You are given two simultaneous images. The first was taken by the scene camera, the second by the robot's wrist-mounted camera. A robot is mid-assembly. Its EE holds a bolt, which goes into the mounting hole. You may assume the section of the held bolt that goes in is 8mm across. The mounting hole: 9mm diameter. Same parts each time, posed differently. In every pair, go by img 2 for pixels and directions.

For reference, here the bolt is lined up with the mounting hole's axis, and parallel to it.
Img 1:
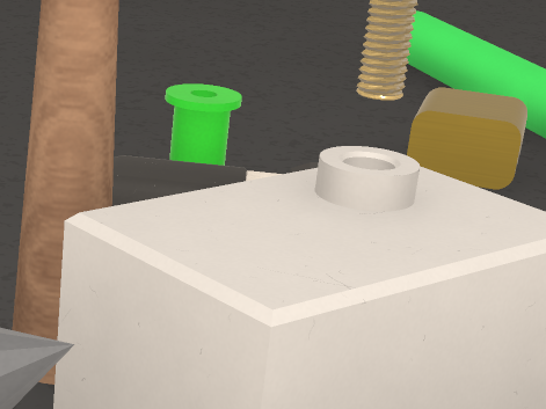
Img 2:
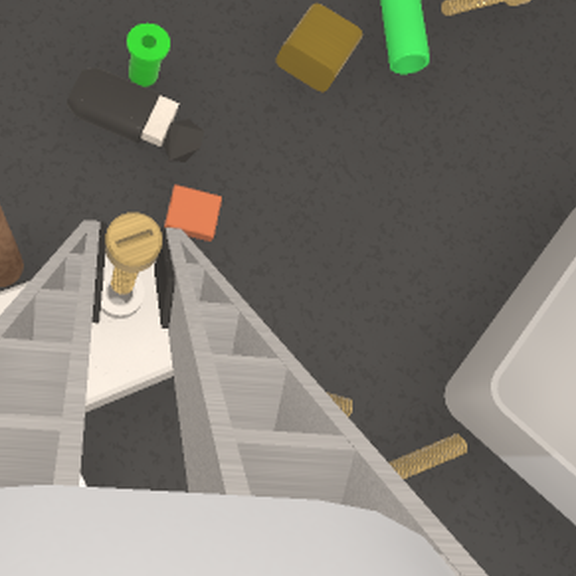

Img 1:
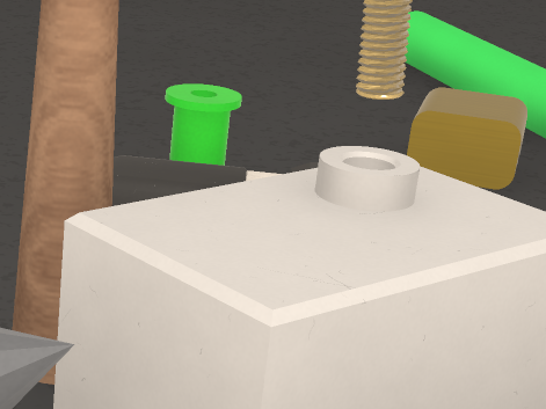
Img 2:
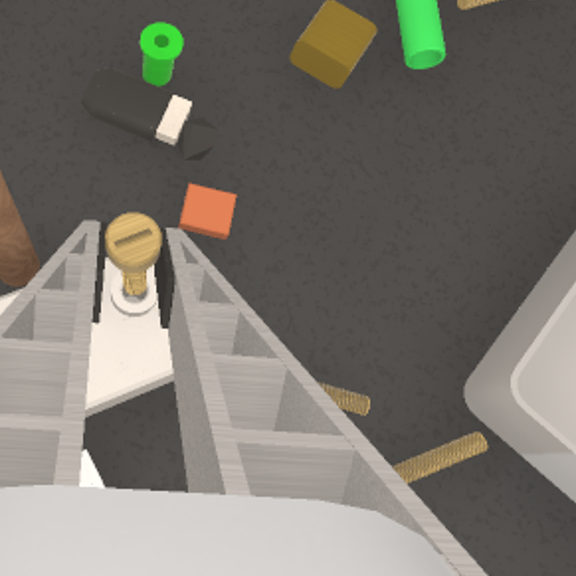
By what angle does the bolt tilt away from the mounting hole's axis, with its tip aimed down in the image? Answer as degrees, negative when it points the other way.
0
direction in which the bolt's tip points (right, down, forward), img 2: [-0.02, 0.33, 0.94]
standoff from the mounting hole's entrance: 12.0 mm
